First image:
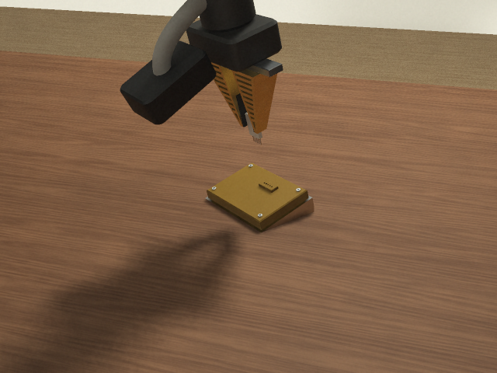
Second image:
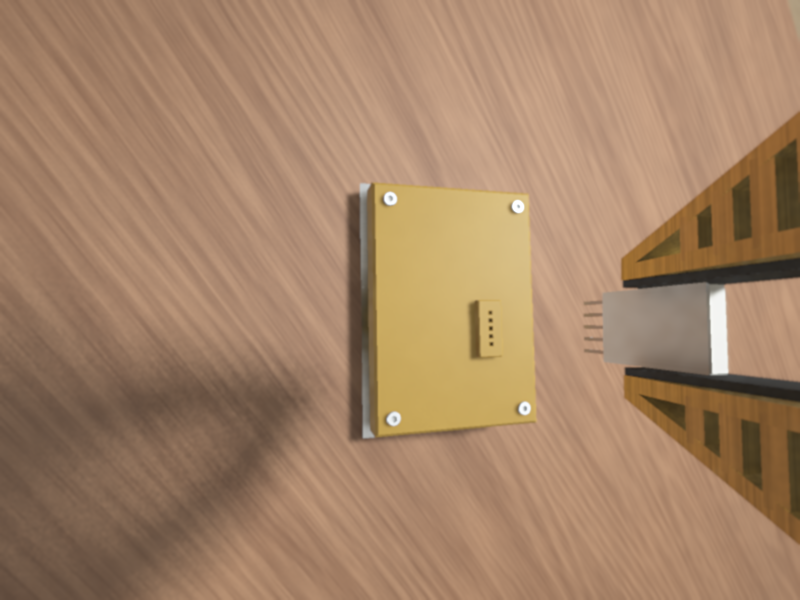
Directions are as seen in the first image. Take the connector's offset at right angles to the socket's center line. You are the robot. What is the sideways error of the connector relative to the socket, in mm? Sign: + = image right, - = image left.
-1 mm
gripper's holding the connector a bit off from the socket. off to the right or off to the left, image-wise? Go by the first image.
to the left
